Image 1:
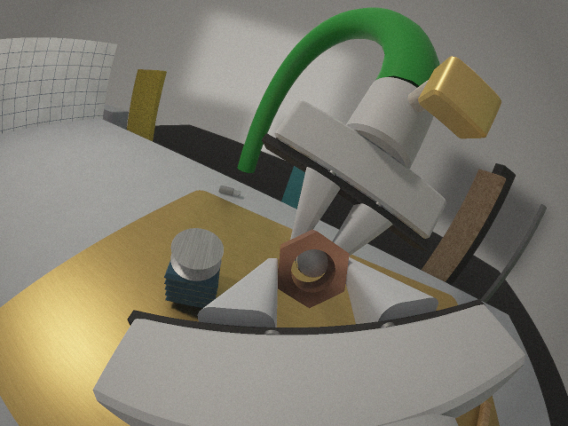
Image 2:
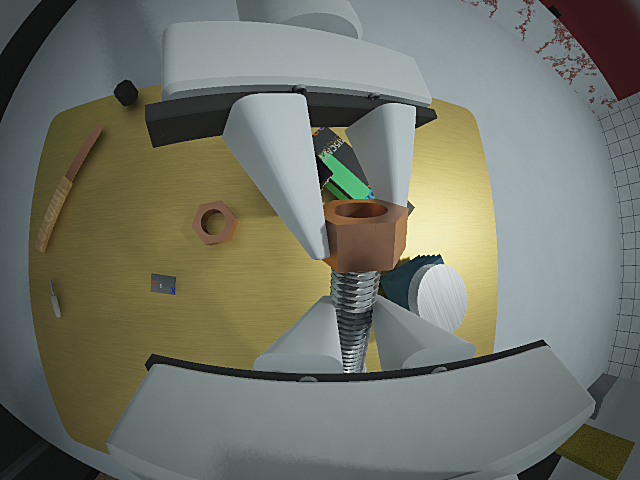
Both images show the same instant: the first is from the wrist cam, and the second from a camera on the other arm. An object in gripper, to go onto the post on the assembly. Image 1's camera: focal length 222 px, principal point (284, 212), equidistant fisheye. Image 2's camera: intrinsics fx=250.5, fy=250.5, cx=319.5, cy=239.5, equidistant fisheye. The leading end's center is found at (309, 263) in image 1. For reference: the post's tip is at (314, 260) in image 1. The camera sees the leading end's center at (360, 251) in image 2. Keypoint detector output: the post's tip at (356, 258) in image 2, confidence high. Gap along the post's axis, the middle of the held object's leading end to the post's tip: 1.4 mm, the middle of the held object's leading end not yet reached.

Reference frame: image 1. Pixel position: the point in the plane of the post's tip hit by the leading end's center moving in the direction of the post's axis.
(308, 263)
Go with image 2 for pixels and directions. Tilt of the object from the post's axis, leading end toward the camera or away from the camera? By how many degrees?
toward, 2°
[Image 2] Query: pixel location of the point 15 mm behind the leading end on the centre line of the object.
(360, 214)
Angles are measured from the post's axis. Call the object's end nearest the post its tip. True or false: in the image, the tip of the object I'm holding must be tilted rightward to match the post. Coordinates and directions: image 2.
False
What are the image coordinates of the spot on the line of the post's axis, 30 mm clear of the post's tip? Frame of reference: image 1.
(322, 269)
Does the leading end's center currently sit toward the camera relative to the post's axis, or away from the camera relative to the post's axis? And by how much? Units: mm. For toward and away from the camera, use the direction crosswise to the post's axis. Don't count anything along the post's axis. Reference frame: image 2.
away, 3 mm
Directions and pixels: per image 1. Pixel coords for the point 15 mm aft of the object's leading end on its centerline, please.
(312, 270)
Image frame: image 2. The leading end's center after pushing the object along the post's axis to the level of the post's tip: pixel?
(359, 254)
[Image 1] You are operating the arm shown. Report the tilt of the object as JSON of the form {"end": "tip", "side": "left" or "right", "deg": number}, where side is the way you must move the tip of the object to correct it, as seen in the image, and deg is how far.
{"end": "tip", "side": "right", "deg": 2}
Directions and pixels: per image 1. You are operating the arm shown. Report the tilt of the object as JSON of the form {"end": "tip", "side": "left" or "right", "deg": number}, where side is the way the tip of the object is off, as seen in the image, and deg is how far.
{"end": "tip", "side": "left", "deg": 2}
